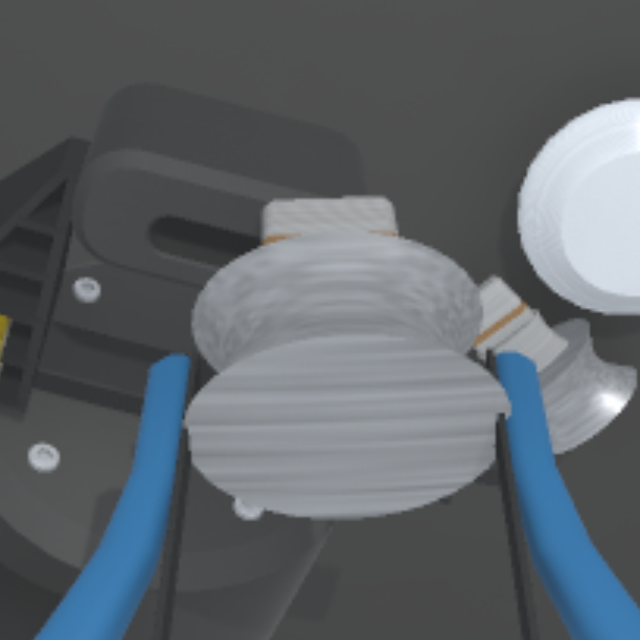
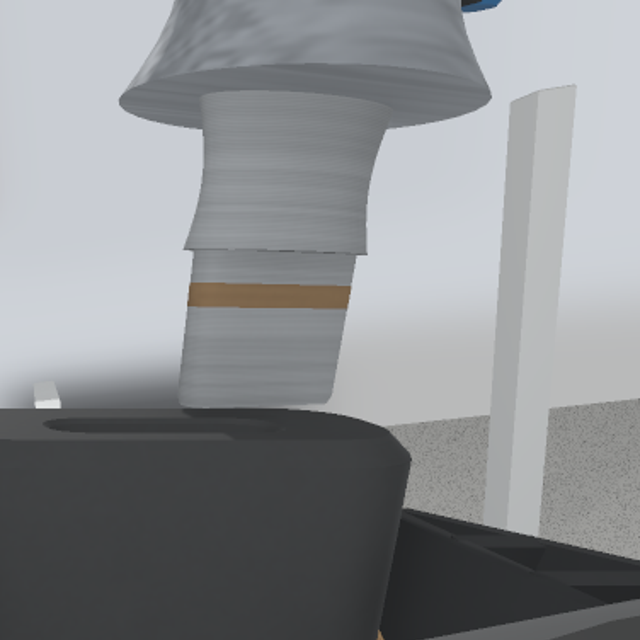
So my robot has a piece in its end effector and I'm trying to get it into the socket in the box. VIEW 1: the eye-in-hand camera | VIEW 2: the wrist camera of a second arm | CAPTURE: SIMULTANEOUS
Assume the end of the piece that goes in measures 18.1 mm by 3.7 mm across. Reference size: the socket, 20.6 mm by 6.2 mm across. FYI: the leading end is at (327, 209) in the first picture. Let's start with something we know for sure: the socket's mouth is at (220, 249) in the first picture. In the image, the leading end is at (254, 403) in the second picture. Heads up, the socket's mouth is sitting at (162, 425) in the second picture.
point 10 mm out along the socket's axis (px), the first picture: (216, 287)
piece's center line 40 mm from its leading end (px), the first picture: (344, 386)
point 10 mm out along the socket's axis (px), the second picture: (172, 310)
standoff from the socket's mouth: 0.3 mm
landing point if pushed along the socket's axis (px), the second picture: (254, 406)
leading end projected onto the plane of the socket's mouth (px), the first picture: (327, 208)
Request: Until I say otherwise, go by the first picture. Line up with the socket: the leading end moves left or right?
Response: left
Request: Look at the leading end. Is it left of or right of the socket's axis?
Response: right
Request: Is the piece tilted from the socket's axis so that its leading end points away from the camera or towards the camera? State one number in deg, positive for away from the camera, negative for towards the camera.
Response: -1
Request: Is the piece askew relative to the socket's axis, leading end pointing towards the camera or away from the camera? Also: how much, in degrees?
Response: towards, 1 degree
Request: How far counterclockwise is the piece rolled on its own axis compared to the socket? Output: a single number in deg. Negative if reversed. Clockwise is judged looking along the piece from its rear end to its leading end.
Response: 17
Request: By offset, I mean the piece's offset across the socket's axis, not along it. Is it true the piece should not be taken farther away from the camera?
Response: No
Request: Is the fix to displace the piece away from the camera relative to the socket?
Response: Yes
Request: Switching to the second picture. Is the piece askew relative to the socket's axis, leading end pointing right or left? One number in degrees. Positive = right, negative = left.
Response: -1
